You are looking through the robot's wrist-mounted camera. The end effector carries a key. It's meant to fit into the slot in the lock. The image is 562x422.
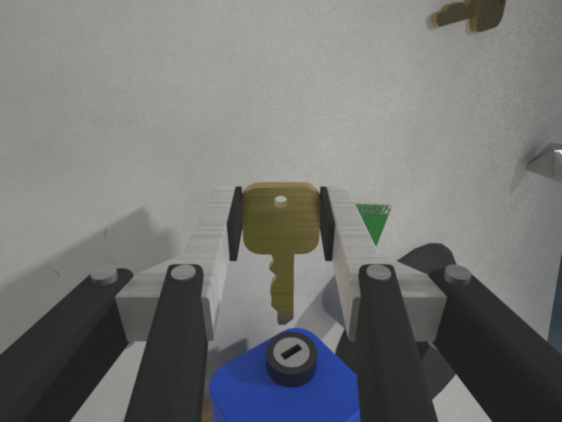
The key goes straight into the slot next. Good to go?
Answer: No. Twist the key 36° anticlockwise, as seen from its tail end. Move the key 3.6 mm to the right and 3.7 mm away from the viewer. Then guide it straight in.
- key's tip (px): x=281, y=322
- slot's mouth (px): x=291, y=351
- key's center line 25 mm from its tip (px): x=281, y=266
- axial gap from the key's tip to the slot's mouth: 20.0 mm
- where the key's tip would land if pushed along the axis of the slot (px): x=282, y=359
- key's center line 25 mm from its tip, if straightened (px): x=281, y=266
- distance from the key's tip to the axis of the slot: 5.2 mm
